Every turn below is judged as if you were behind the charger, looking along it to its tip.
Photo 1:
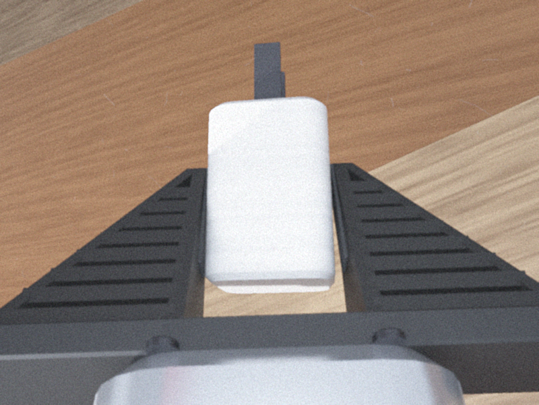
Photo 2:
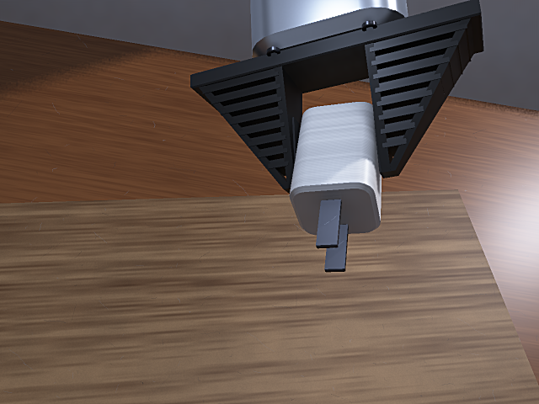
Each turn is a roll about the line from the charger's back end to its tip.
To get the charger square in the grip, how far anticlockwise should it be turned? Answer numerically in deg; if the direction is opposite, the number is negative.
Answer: -6

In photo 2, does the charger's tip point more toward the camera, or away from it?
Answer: toward
